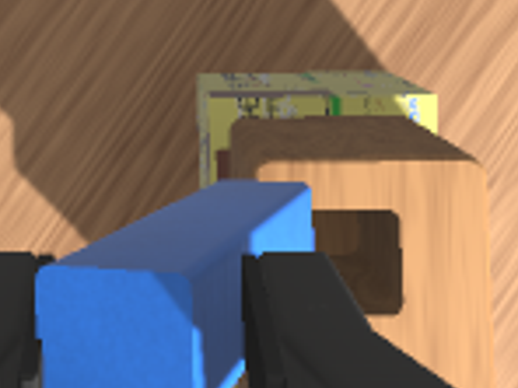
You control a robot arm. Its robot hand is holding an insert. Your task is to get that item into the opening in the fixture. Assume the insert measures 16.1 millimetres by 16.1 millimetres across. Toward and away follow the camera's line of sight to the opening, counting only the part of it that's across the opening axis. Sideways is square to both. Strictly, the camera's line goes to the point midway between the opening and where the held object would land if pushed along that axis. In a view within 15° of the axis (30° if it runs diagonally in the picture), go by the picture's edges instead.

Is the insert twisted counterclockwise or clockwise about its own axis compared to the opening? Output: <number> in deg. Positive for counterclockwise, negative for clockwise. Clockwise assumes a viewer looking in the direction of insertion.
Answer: 0.0
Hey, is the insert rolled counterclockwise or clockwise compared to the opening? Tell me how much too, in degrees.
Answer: 0.0°
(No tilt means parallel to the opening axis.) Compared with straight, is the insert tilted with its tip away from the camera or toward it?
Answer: It's tilted with its tip away from the camera.
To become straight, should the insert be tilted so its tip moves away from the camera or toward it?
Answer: It should be tilted so its tip moves toward the camera.
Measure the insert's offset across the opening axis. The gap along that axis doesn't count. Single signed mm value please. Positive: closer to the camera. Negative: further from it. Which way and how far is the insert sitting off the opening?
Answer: 13
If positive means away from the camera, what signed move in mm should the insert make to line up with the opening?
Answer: +13 mm
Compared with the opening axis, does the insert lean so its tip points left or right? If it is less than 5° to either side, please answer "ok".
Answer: right
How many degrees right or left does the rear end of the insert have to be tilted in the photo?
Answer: 11.3° right.
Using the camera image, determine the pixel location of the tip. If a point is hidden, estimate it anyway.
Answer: (263, 230)
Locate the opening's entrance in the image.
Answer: (347, 262)
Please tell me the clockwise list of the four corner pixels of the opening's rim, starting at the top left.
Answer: (291, 209), (400, 208), (404, 316), (295, 316)
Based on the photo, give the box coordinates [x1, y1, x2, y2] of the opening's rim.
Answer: [291, 208, 404, 316]
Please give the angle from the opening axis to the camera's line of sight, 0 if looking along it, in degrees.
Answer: 17.1
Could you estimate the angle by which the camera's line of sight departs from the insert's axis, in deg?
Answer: 12.8
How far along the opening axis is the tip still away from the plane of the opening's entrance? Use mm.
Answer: 5 mm
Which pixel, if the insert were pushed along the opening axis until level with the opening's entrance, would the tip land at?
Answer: (260, 223)
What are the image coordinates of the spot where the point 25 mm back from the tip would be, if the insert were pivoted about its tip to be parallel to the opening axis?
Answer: (281, 271)
